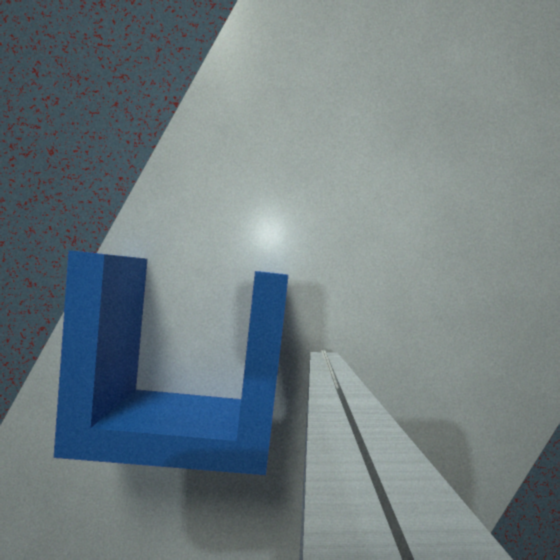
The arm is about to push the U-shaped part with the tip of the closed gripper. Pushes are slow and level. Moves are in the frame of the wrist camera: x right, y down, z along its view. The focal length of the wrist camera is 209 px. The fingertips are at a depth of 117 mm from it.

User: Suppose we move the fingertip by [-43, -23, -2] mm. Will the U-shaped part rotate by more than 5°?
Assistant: Yes
